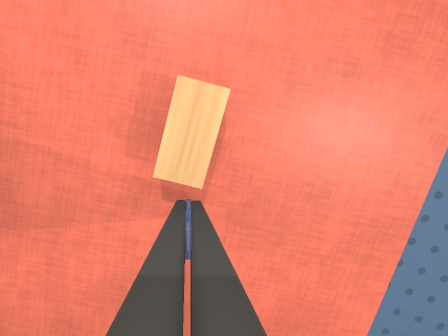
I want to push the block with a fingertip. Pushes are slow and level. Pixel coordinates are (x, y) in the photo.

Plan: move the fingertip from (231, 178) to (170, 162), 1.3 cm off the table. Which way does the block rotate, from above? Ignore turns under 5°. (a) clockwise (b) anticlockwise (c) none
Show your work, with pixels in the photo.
In the photo, it goes mostly left.
The center of mass is at (190, 130).
The push's line passes below the center of mass.
Pushing left, below the center of mass, turns it clockwise.
Answer: a
